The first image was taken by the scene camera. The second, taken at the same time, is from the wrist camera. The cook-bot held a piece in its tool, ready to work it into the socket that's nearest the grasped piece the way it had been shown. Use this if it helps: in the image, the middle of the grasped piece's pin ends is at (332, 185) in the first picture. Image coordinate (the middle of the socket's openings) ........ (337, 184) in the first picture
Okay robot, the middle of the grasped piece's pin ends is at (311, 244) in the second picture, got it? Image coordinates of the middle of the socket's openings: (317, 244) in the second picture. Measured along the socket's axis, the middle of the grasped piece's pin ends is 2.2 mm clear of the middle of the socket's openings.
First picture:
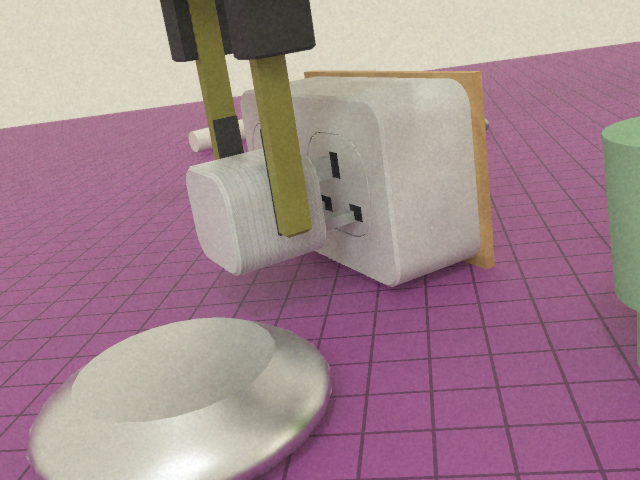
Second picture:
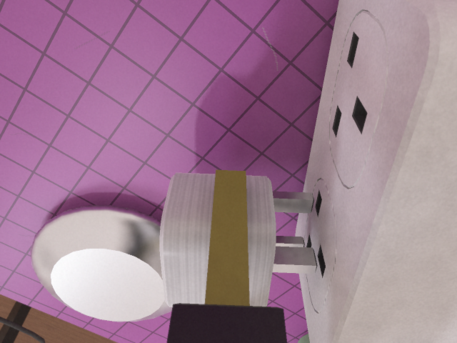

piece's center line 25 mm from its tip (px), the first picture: (274, 202)
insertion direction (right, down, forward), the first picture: [0.86, -0.28, 0.42]
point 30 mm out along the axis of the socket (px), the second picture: (233, 241)
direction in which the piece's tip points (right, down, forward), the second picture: [1.00, 0.04, 0.00]
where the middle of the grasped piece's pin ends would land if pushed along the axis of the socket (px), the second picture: (317, 244)
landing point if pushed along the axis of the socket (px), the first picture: (337, 184)
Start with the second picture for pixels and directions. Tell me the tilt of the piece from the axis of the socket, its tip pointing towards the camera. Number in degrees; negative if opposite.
0
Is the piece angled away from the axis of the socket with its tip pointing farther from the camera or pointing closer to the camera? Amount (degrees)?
0°
